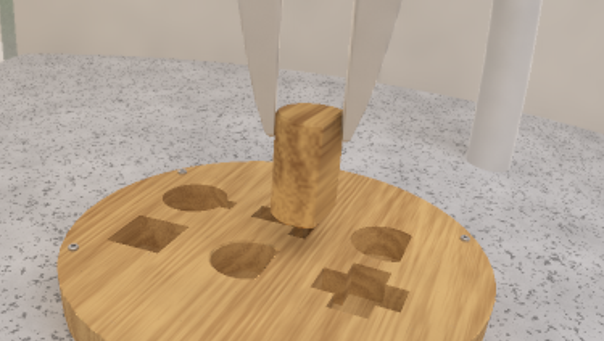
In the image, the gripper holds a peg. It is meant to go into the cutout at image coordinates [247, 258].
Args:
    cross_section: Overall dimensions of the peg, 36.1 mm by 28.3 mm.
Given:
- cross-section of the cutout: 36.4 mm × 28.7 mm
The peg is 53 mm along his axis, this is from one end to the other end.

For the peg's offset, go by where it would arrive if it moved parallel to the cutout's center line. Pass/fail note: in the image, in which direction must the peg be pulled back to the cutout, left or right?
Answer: Left
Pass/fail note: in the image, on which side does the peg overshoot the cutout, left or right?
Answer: Right
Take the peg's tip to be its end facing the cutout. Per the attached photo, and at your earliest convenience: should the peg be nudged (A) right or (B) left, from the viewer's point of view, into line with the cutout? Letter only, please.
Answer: B
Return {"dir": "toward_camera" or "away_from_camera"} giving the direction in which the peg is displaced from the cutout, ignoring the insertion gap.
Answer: {"dir": "away_from_camera"}
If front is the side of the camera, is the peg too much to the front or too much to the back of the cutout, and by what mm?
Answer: Too much to the back, 20 mm.
